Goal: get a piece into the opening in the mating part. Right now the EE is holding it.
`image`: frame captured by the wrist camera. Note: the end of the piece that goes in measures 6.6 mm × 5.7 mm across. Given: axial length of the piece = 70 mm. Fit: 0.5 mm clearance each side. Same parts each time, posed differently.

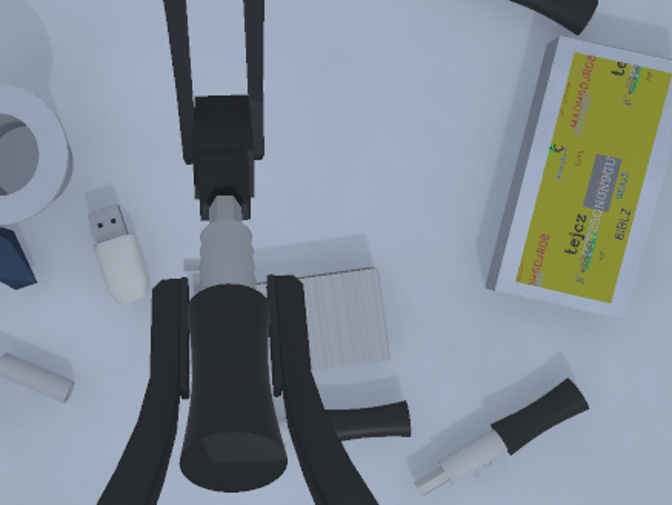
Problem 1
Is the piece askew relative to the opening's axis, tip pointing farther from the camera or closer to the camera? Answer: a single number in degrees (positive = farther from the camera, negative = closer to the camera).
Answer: 0.0

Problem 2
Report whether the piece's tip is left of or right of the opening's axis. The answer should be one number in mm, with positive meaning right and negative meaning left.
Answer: 0.0

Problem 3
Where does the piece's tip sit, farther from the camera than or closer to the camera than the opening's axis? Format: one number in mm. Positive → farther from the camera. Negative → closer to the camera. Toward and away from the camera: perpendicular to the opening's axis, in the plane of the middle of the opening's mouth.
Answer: 0.0

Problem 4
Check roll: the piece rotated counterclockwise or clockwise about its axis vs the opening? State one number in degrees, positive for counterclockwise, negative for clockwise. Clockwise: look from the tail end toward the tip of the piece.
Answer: 0.0

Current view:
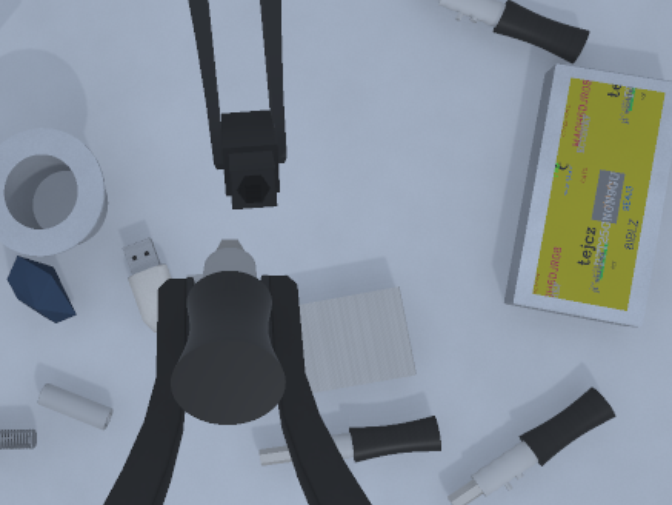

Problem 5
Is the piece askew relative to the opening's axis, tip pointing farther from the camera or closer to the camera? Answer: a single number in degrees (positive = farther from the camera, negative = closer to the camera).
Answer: +11.8

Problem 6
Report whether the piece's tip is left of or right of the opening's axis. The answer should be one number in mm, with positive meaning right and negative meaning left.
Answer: -6.1

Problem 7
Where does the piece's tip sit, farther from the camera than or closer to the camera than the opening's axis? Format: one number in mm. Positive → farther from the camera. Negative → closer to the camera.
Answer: +5.5

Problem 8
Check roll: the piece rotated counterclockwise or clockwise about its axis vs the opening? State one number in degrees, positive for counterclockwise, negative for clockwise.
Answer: -2.6

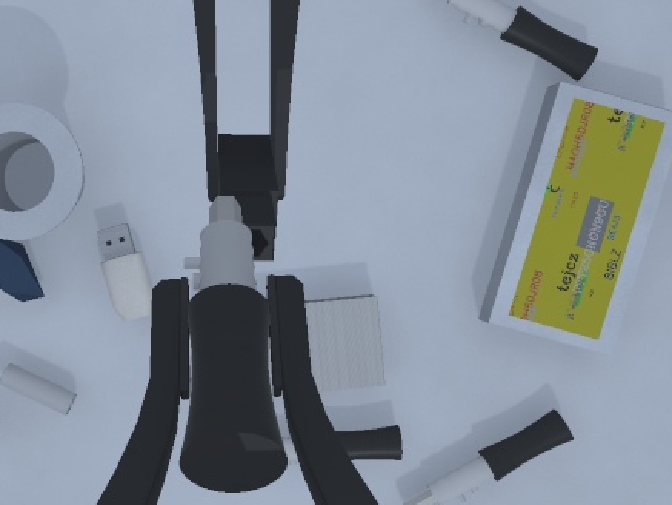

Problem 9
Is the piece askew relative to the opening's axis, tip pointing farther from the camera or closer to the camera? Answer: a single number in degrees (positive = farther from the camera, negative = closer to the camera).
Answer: 0.0

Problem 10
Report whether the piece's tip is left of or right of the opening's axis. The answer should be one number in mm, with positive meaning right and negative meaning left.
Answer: -4.9

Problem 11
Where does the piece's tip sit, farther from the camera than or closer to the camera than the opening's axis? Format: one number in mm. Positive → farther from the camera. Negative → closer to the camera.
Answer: -11.8

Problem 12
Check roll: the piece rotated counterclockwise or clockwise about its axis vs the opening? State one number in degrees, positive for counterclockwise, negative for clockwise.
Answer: +0.3

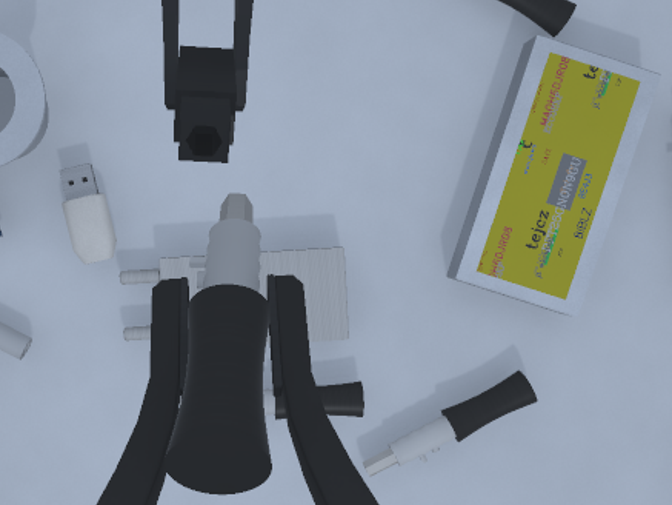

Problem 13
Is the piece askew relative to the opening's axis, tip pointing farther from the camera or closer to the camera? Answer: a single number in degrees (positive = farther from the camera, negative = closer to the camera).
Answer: -0.9

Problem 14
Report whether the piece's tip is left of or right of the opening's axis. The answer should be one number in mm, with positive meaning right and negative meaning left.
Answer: +6.4

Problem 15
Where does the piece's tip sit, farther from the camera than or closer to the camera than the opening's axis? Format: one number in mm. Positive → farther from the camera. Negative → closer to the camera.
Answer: +9.8

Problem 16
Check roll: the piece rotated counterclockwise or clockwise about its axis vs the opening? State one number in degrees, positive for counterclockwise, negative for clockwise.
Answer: +3.1

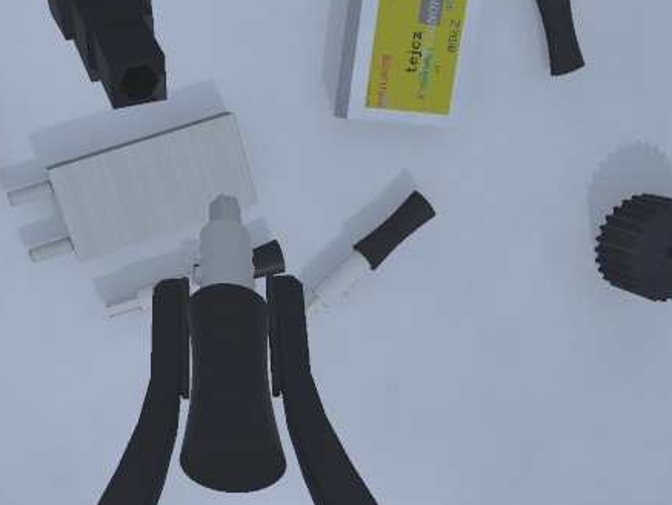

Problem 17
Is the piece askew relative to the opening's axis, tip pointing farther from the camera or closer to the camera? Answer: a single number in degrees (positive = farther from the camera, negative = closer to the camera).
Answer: +19.0

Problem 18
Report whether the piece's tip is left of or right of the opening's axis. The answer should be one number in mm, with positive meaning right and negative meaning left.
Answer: +3.6

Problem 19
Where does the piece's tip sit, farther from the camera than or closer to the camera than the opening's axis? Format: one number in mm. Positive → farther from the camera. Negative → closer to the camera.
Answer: +28.4

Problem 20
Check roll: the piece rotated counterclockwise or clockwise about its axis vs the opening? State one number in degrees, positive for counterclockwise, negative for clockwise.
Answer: -15.4
